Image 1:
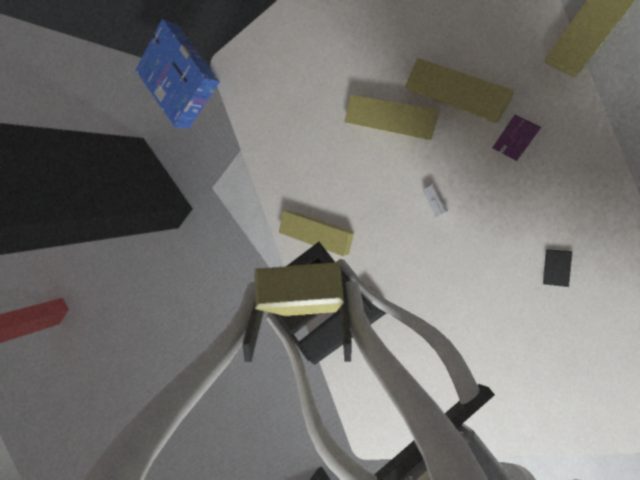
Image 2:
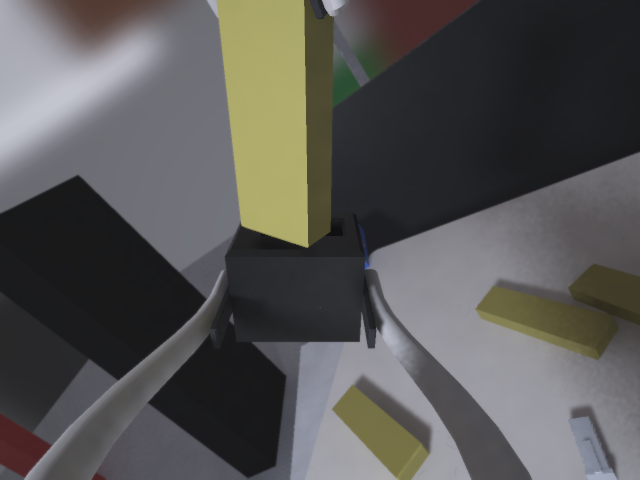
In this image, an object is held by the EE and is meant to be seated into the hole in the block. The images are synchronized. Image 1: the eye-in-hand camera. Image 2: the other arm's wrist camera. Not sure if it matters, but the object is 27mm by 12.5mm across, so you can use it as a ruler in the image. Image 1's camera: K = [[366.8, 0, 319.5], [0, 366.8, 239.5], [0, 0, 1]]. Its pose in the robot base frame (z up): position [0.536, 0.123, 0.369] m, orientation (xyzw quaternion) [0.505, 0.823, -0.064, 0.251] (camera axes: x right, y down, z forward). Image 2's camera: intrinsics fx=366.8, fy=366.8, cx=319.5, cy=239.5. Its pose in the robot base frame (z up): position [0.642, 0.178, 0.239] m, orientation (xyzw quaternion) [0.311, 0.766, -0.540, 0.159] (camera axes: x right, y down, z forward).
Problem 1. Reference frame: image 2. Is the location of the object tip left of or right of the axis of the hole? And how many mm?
7 mm left

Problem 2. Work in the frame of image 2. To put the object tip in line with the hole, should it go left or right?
right
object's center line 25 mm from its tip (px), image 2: [281, 156]

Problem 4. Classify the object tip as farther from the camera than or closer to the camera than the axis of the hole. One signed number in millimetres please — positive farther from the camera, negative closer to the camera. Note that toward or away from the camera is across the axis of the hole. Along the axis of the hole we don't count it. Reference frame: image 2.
-11
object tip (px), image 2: [285, 231]

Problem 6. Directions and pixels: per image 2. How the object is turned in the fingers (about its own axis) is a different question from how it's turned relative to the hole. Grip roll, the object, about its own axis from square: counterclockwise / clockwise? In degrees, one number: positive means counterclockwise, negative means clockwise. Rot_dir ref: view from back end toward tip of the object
4
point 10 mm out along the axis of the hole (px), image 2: [303, 200]
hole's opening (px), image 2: [304, 226]
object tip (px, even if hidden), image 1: [309, 302]
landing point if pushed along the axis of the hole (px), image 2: [285, 241]
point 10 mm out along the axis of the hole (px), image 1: [304, 278]
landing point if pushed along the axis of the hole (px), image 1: [309, 302]
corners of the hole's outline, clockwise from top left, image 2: [268, 219], [341, 219], [343, 234], [263, 234]
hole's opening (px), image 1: [305, 280]

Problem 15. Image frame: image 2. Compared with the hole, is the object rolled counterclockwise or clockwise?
clockwise

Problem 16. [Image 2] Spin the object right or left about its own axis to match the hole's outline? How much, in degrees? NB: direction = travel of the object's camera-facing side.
33 degrees right

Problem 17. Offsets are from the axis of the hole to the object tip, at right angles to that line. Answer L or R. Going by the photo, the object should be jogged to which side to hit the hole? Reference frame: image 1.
L
